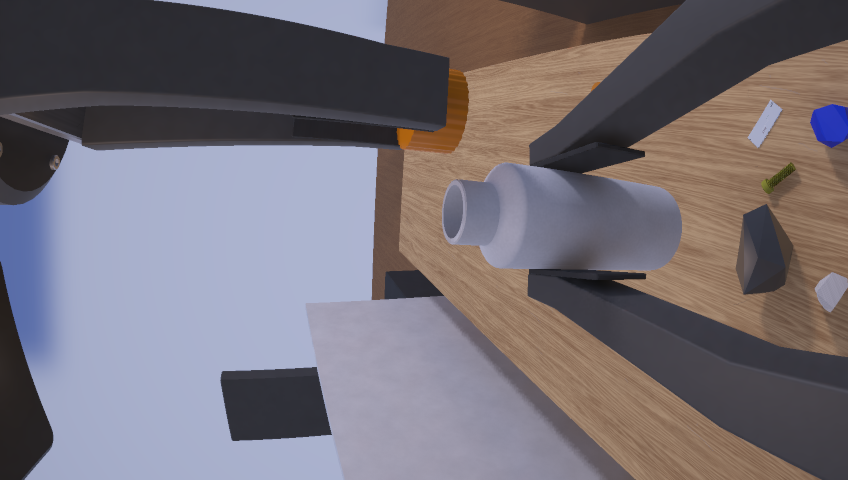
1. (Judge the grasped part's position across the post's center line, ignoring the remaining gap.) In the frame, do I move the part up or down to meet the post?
down
